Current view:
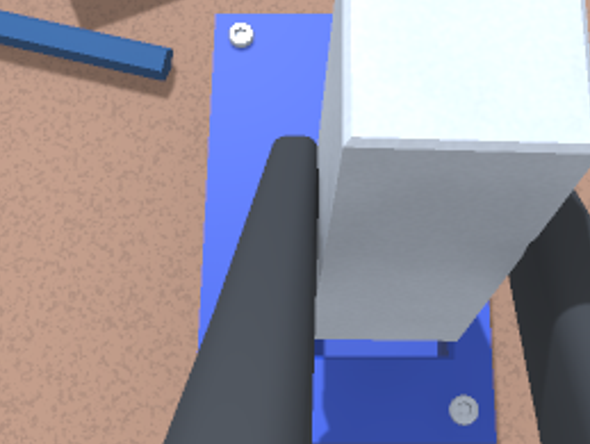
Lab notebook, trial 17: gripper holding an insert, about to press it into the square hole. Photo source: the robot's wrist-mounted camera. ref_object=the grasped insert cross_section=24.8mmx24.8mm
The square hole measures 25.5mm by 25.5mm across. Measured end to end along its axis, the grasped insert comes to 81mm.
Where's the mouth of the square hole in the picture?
x=376, y=285
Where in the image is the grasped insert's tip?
x=382, y=270
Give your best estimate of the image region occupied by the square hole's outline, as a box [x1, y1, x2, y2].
[306, 220, 448, 354]
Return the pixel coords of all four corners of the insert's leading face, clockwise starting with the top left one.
x=315, y=204, x=447, y=208, x=451, y=337, x=313, y=335
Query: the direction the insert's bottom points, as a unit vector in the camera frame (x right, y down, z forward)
[-0.07, 0.36, 0.93]
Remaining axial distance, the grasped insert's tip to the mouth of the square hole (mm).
12.5 mm
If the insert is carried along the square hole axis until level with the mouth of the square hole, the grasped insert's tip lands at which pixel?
x=379, y=290
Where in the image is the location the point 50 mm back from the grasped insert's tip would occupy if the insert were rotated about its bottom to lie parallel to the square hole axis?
x=396, y=150
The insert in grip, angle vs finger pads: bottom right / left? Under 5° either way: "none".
none
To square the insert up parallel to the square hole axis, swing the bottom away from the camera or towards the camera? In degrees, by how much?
0°
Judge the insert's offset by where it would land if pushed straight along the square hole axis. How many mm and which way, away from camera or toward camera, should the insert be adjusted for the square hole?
0.9 mm away from the camera.
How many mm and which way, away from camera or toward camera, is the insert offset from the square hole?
0.9 mm toward the camera.
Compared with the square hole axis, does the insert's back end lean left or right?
right
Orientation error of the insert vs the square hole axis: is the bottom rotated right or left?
left
